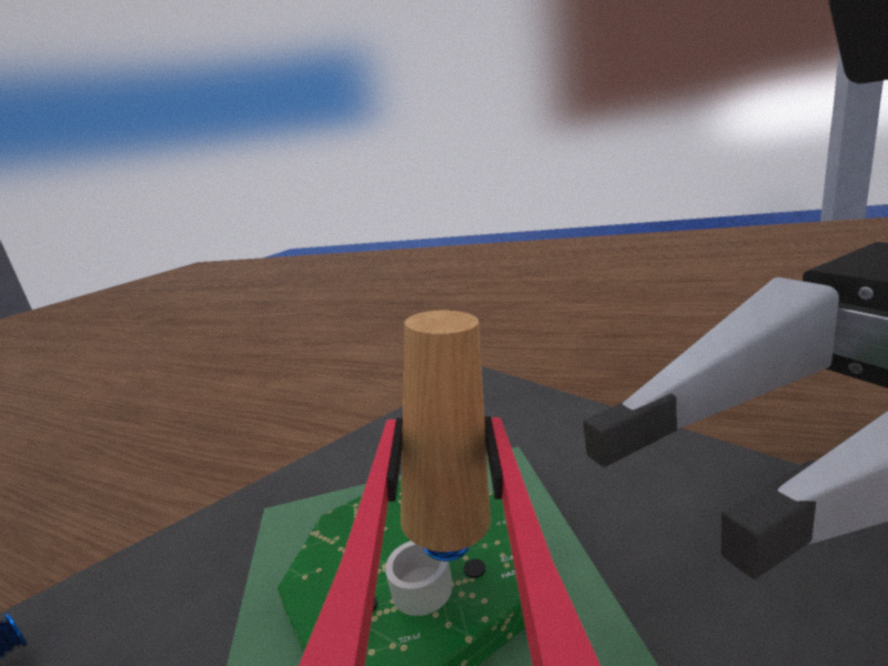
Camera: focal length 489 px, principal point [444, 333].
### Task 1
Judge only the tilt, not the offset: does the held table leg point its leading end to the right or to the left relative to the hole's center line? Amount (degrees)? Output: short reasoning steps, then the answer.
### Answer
Leading end at [446, 544]
50 mm back along its center line: [443, 407]
If it were straight, that would be at [420, 409]
The difference has a component of 22.3 px to the right
At about 3.43 px/mm, that's 22.3 / 3.43 = 6.5 mm
Its upper end leans asin(6.5 / 50) = 7° that way, so its leading end points to the left
Answer: left, 7 degrees
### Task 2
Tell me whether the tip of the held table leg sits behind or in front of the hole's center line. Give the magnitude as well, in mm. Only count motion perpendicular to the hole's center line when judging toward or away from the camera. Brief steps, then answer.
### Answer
Leading end at [446, 544], hole at [416, 562]
Gap along the axis ≈ 8.5 mm
Pushed straight in, it lands at [449, 564]
Its miss has a component of 10.2 px toward the viewer
Scale that way ≈ 2.28 px/mm
Offset = 10.2 / 2.28 = 4.5 mm
Answer: in front, 4.5 mm
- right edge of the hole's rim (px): [440, 556]
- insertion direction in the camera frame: [0.15, 0.93, 0.33]
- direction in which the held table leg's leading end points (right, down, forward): [0.02, 0.94, 0.34]
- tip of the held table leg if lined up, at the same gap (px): [412, 542]
